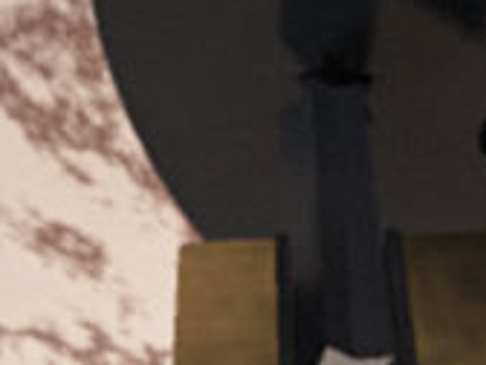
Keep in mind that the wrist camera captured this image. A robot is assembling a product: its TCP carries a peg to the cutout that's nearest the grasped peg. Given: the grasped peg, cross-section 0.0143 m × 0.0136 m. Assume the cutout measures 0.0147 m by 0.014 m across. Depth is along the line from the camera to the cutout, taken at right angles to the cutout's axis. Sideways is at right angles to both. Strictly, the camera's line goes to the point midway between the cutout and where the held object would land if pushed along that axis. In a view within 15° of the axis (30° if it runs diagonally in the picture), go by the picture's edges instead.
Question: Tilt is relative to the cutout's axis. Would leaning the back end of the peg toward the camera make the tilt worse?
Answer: Yes
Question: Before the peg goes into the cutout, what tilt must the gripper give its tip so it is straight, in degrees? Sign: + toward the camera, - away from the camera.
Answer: +13°
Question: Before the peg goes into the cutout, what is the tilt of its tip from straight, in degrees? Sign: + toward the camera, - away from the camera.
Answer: -13°
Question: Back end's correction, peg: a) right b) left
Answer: b
